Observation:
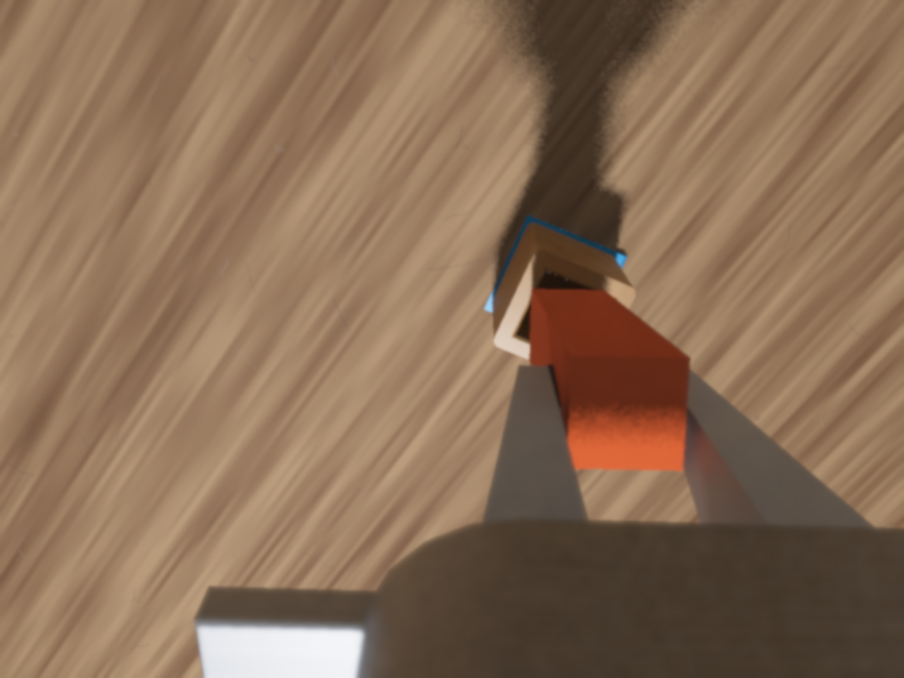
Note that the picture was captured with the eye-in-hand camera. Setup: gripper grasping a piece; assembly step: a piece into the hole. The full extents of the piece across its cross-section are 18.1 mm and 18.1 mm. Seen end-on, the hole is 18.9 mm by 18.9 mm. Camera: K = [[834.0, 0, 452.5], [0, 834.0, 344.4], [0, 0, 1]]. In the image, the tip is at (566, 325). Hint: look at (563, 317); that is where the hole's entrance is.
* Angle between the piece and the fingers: 13°
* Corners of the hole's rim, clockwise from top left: (546, 270), (613, 299), (581, 362), (514, 335)
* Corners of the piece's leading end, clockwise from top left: (531, 288), (604, 290), (601, 361), (529, 360)
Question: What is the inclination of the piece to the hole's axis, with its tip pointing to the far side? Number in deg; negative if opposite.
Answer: 9
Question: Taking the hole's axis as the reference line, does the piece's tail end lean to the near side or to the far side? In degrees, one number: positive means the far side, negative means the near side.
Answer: -9
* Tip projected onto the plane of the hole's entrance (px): (564, 317)
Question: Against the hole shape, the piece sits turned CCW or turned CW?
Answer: CCW
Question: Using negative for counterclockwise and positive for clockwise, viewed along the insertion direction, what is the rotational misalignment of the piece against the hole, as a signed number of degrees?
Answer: -22°
